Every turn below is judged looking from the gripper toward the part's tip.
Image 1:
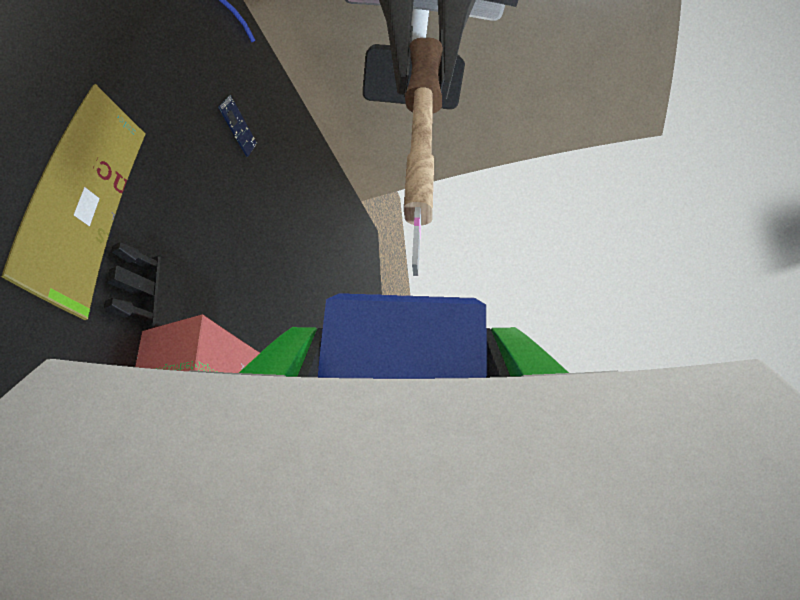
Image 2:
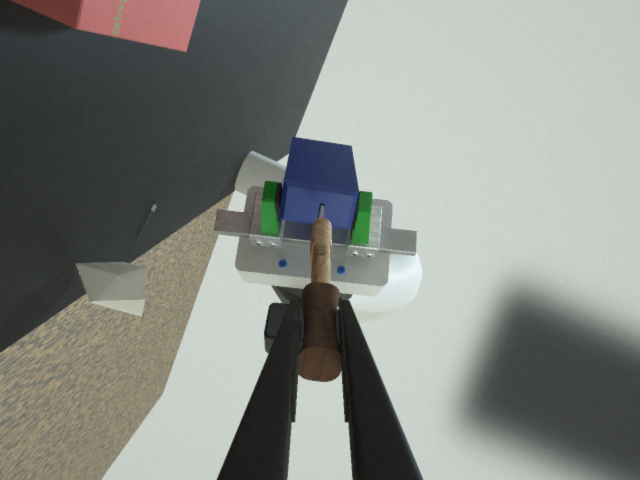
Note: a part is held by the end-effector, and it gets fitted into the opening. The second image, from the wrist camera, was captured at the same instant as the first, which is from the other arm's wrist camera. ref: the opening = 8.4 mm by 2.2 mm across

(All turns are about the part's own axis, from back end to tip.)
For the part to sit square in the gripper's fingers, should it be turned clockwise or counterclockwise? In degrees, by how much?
9° counterclockwise
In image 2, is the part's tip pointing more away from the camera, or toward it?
away
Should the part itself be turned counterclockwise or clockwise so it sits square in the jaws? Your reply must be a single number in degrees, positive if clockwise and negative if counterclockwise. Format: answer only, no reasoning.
-9
